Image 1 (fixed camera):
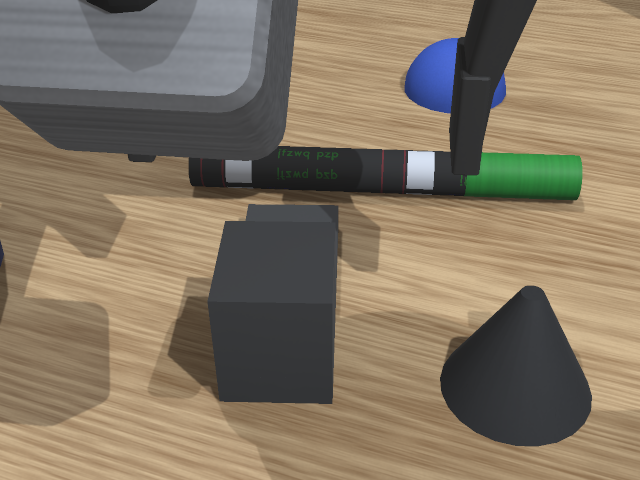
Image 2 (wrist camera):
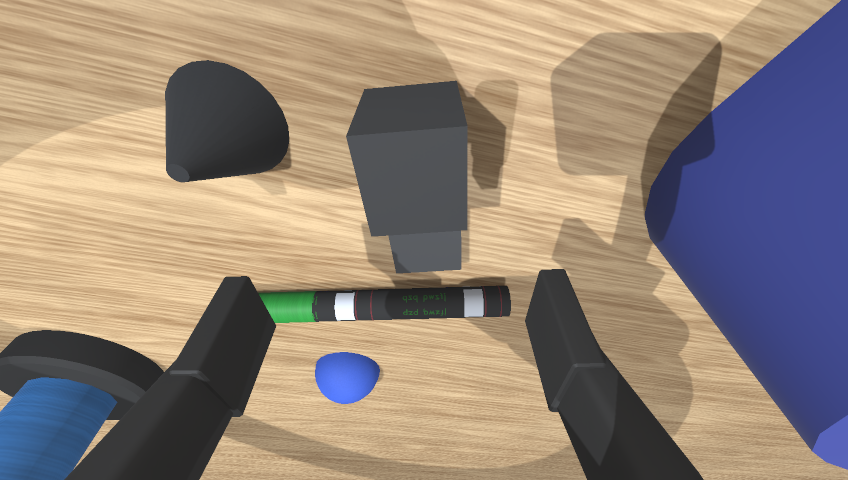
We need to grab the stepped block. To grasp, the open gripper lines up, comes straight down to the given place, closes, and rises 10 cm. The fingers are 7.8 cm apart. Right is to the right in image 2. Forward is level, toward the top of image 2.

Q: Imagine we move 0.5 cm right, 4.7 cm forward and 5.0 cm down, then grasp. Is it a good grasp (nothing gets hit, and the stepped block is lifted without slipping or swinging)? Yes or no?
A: Yes

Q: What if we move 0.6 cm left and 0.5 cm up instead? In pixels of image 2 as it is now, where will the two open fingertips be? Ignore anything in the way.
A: (239, 315) and (514, 309)

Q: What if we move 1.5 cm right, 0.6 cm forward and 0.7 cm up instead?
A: (304, 310) and (601, 303)
